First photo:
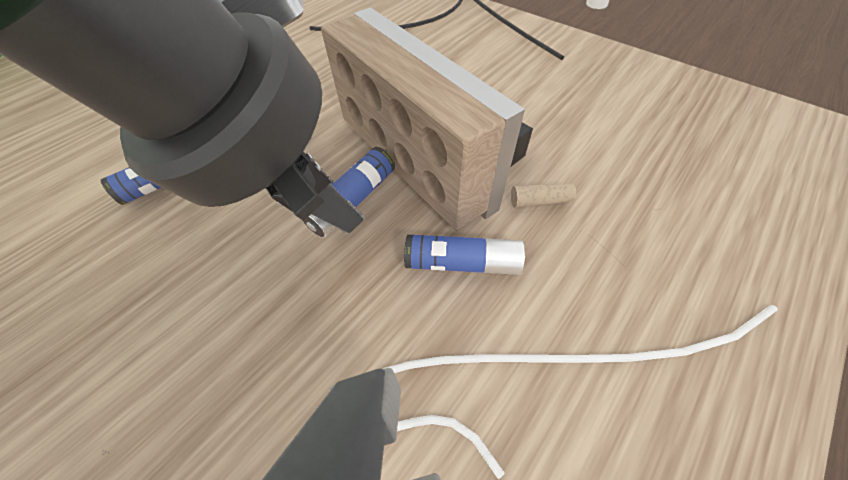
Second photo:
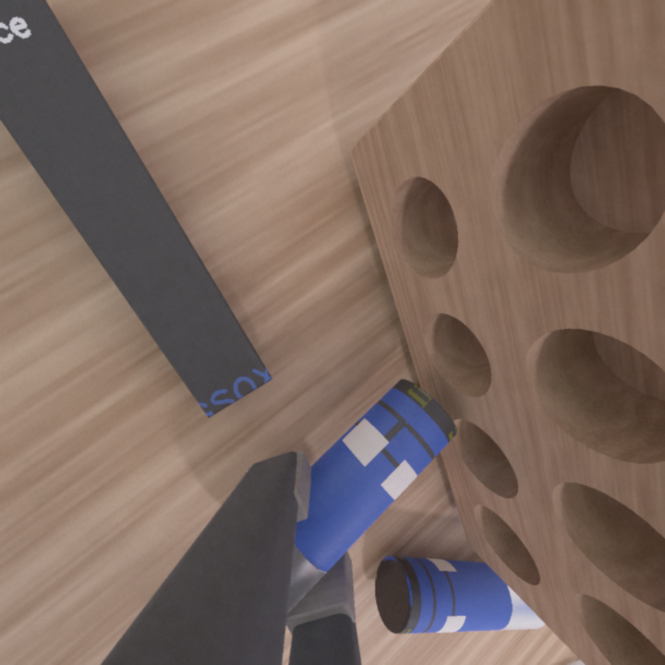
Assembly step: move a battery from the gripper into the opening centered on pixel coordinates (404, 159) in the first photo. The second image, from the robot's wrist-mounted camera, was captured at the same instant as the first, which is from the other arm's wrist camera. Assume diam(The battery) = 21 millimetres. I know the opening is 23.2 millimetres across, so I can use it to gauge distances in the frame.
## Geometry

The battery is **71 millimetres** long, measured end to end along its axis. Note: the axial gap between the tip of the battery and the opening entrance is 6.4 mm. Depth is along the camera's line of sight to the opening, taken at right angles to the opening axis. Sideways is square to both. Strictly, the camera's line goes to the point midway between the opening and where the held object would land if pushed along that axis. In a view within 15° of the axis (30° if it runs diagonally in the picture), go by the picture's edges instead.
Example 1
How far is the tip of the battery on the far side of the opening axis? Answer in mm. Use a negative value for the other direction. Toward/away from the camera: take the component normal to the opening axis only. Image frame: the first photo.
18.0

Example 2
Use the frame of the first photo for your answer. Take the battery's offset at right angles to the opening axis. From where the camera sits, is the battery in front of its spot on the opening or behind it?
behind

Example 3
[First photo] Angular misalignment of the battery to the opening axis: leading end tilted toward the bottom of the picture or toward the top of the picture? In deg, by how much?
13 degrees up

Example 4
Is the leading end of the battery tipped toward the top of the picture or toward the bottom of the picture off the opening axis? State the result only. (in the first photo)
up

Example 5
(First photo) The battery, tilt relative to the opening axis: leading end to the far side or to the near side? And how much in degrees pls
13 degrees to the far side

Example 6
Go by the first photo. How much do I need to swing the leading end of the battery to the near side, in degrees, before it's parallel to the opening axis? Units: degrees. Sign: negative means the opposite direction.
13
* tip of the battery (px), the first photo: [383, 159]
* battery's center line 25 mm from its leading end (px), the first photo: [360, 180]
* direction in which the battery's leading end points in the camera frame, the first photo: [0.57, -0.69, 0.45]
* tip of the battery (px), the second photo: [427, 405]
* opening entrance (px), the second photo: [481, 457]
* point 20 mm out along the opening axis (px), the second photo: [423, 495]
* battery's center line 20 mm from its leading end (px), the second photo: [378, 455]
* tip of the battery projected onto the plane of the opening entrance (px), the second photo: [445, 395]
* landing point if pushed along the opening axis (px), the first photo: [391, 155]
